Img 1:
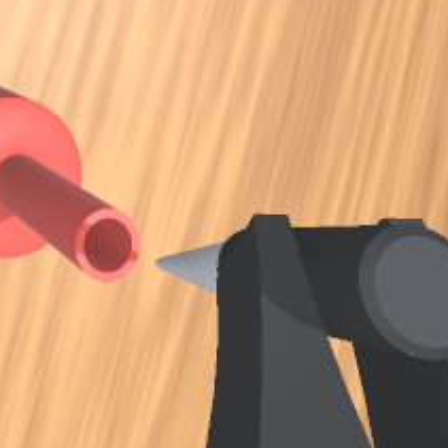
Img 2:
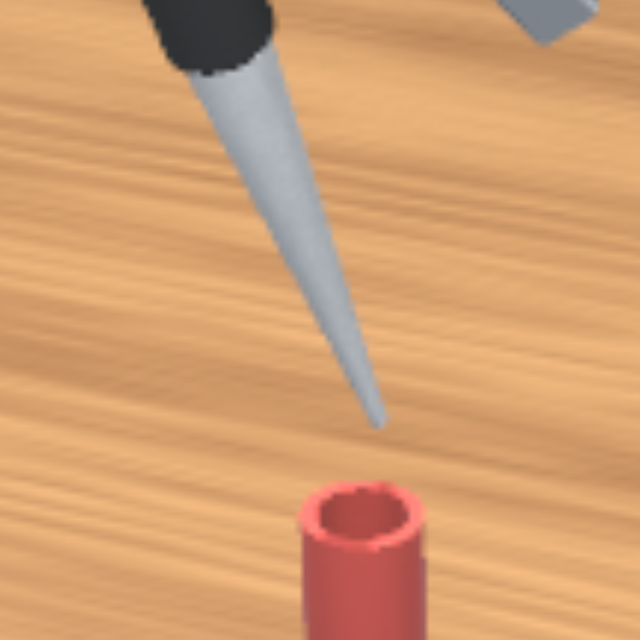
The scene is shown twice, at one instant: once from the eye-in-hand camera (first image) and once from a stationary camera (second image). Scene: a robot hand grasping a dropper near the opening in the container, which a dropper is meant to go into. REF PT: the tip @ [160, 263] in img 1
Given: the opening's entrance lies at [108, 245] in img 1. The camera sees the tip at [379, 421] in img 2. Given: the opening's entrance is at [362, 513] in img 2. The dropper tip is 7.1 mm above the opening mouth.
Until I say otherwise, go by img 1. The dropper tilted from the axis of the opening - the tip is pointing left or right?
right
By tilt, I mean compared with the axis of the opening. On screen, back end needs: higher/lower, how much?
Lower, 15°
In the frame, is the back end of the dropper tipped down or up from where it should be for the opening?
up
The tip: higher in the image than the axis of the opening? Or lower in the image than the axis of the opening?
lower
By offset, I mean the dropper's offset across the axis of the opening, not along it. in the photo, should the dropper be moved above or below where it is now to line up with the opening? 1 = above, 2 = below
1
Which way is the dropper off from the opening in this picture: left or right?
right
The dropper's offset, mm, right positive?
7 mm
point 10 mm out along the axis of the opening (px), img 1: [131, 261]
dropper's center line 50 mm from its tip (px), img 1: [251, 272]
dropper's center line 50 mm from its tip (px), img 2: [230, 59]
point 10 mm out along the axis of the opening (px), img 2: [361, 434]
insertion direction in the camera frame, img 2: [-0.01, 0.81, 0.59]
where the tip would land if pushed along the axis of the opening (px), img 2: [380, 477]
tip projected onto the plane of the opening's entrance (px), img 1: [143, 251]
